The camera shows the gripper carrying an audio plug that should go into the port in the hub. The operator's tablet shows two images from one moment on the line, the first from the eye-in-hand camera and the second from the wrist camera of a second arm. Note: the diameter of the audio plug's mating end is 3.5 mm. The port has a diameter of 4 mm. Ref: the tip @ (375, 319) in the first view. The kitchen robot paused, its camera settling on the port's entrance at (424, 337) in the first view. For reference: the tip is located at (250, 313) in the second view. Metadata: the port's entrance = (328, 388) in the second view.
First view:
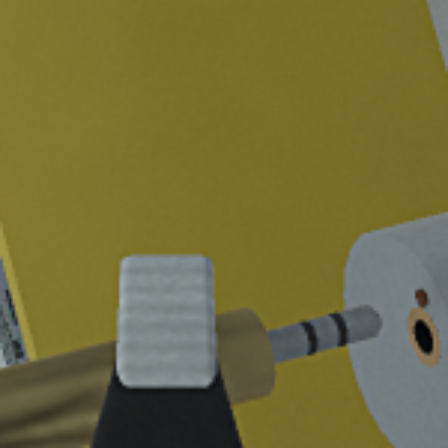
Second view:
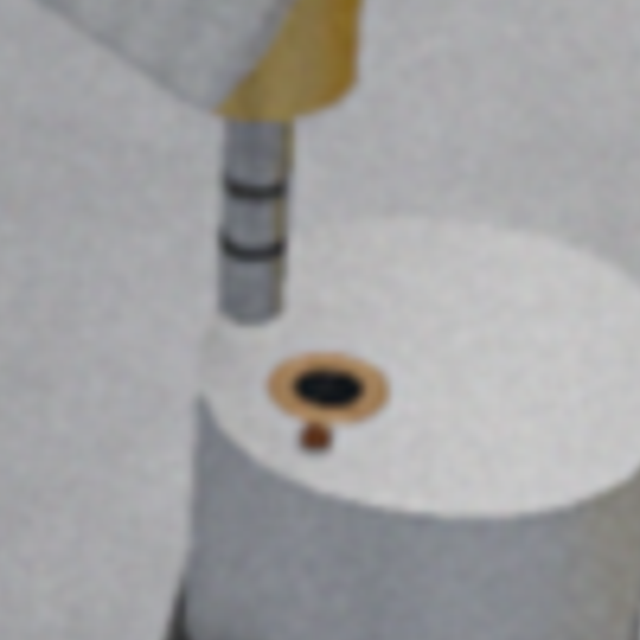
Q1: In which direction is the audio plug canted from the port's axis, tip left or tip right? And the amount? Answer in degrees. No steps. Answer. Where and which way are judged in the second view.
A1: Right, 1°
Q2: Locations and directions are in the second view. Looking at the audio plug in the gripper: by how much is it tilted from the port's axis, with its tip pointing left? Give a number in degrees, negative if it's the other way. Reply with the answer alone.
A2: -1
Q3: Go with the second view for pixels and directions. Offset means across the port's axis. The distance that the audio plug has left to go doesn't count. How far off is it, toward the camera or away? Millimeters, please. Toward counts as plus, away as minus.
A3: +6 mm
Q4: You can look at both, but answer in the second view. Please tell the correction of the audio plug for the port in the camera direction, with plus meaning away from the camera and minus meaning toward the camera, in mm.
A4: +6 mm
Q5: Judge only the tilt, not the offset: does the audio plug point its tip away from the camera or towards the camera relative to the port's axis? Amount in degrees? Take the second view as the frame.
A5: Away, 1°
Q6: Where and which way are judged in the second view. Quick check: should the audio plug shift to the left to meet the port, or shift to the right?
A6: It should shift to the right.
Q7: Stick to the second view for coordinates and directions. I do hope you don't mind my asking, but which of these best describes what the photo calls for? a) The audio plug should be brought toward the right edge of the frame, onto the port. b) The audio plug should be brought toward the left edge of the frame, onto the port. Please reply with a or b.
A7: a
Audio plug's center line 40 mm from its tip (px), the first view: (8, 417)
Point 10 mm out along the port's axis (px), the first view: (343, 359)
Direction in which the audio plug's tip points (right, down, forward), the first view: [0.92, -0.22, 0.33]
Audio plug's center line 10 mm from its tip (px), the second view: (258, 142)
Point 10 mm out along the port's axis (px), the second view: (344, 228)
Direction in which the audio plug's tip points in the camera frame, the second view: [0.01, 0.68, 0.73]
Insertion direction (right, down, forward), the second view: [-0.01, 0.69, 0.72]
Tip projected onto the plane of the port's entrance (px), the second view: (240, 443)
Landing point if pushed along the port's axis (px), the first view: (442, 301)
